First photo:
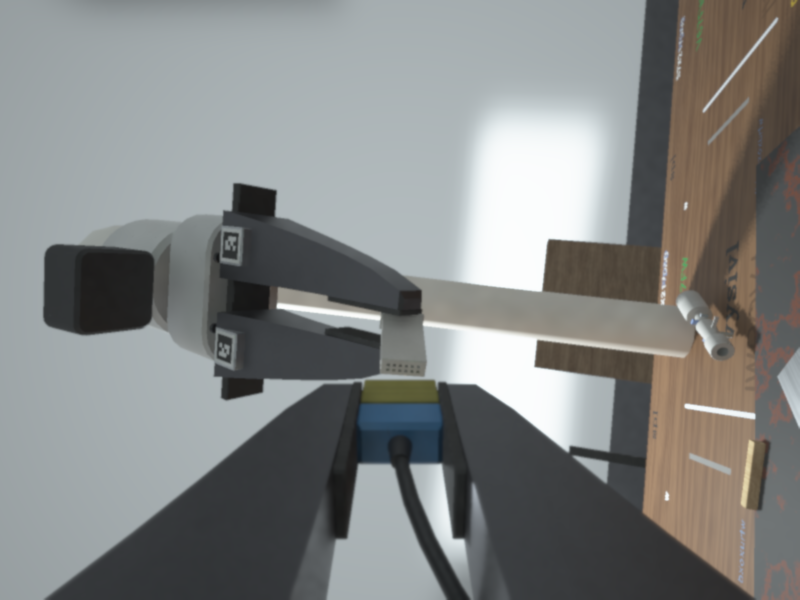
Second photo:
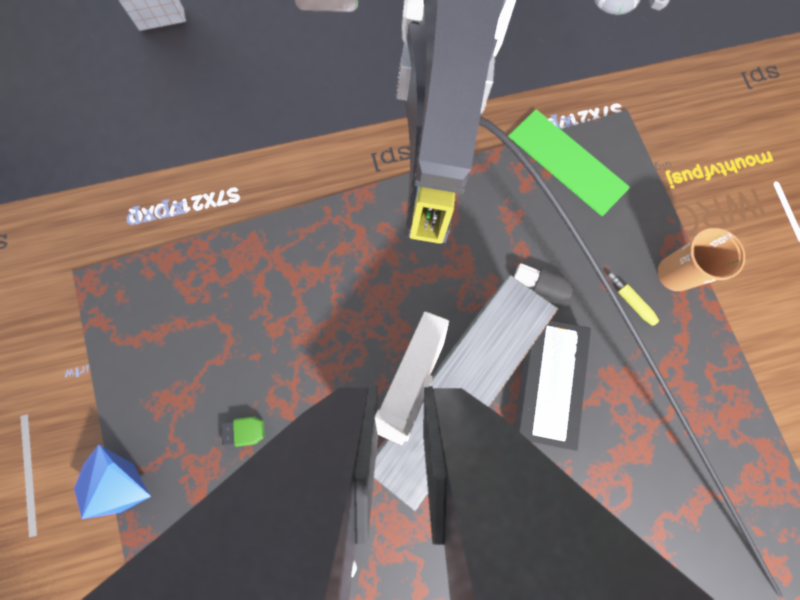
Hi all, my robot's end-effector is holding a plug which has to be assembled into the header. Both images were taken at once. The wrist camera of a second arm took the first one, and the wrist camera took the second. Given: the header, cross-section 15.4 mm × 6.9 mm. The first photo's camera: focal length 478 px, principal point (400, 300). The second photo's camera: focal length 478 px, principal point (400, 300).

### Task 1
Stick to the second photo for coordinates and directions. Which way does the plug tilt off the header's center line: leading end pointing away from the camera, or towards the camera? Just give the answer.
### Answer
Away
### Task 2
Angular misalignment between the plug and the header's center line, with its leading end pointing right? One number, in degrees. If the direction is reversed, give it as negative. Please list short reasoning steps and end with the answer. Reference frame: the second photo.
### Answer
Leading end at (434, 327)
20 mm back along its center line: (405, 394)
If it were straight, that would be at (426, 401)
The difference has a component of 21.7 px left
At about 4.01 px/mm, that's 21.7 / 4.01 = 5.4 mm
Its tail end leans asin(5.4 / 20) = 16° that way, so its leading end points right
So: 16
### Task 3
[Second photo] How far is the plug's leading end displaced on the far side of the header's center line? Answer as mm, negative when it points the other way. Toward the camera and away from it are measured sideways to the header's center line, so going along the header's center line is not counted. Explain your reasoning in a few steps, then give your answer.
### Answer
The second photo: leading end at (434, 327), header at (430, 223)
The first photo: leading end at (403, 368), header at (400, 397)
Let g be the gap along the axis, d the offset away from the second photo's camera, and s the offset to the right in the second photo
s ≈ 4.6 mm
In the second photo it looks 27.1 mm out along the axis: 0.82 g + 0.57 d - 0.01 s = 27.1
In the first photo it looks 1.1 mm across the axis (right is positive): 0.99 d - 0.1 s = 1.1
Solving: g = 32.0 mm, d = 1.6 mm
So: 1.6
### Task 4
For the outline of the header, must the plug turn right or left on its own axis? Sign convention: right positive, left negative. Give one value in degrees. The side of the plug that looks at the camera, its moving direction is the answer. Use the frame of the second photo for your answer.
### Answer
6
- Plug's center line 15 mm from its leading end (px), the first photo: (402, 342)
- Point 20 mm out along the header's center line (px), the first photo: (400, 368)
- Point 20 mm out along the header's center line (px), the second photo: (422, 283)
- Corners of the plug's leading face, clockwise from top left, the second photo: (425, 310), (448, 320), (443, 343), (421, 334)
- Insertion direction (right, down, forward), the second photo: [0.13, -0.89, 0.43]
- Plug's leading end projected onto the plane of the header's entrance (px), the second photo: (445, 228)
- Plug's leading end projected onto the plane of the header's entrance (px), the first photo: (403, 413)
